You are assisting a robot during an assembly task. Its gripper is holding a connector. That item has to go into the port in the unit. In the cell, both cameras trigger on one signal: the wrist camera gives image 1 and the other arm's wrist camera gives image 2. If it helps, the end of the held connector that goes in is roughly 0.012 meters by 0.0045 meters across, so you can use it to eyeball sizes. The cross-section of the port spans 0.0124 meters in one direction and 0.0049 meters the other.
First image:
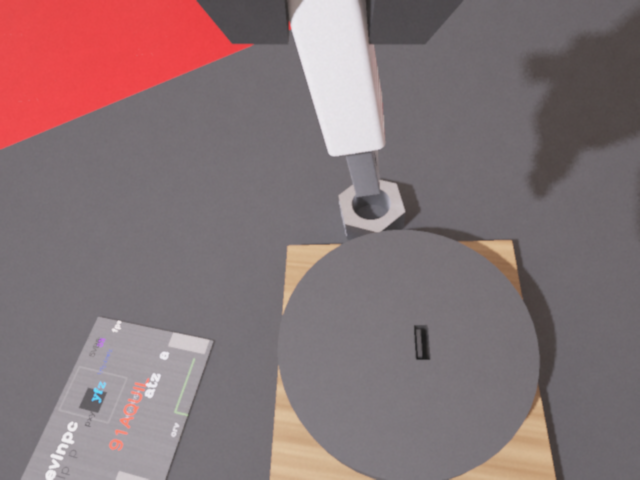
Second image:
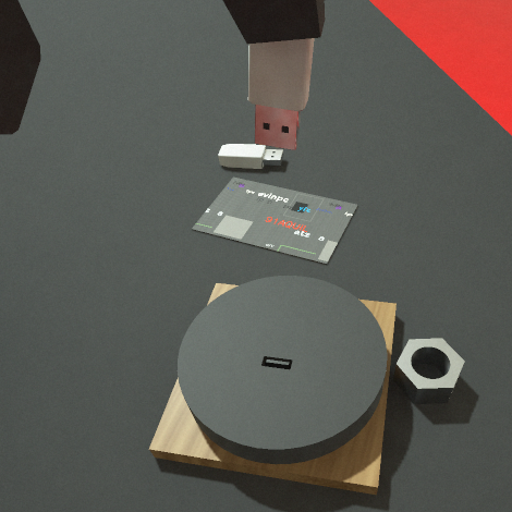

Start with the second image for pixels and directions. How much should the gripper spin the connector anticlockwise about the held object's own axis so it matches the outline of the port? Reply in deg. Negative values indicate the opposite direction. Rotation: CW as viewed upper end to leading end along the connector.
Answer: -2
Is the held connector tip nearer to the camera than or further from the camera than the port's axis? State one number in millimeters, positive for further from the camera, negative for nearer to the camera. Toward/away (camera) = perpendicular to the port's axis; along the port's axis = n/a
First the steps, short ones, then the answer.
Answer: The second image: leading end at [276, 144], port at [276, 362]
The first image: leading end at [367, 172], port at [422, 342]
Let g be the gap along the axis, d the offset away from the second image's camera, and s the offset to the right in the second image
s ≈ 9.1 mm
In the second image it looks 62.0 mm out along the axis: 0.56 g + 0.83 d - 0.03 s = 62.0
In the first image it looks 28.2 mm out along the axis: 0.32 g - 0.53 d + 0.79 s = 28.2
Solving: g = 89.7 mm, d = 14.5 mm
Answer: 14.5
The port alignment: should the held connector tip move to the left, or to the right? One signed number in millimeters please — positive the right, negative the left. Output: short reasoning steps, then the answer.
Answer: Leading end at [276, 144], port at [276, 362]
Gap along the axis ≈ 90.4 mm
Pushed straight in, it lands at [294, 333]
Its miss has a component of 21.3 px to the right
Scale that way ≈ 2.35 px/mm
Offset = 21.3 / 2.35 = 9.1 mm
Answer: -9.1
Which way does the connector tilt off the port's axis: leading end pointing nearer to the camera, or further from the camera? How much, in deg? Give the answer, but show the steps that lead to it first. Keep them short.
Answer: If it were straight, the connector would be seen about 59° from end-on
It's seen about 64° from end-on
Its upper end leans 64 - 59 = 5° further from the camera, so its leading end points nearer to the camera
Answer: 5 deg nearer
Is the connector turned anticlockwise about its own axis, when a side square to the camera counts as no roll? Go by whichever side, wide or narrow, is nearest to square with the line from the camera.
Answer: no
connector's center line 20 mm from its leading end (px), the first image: [347, 85]
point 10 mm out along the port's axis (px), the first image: [424, 332]
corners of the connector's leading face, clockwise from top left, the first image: [355, 152], [377, 149], [380, 194], [356, 197]
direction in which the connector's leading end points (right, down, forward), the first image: [0.23, 0.58, 0.78]
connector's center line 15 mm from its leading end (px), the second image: [279, 89]
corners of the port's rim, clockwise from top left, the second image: [263, 356], [292, 359], [290, 369], [261, 365]
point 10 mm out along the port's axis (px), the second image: [274, 349]
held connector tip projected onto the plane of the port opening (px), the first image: [374, 330]
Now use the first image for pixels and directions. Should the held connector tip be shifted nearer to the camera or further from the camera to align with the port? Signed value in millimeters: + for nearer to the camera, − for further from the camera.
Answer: 2.2
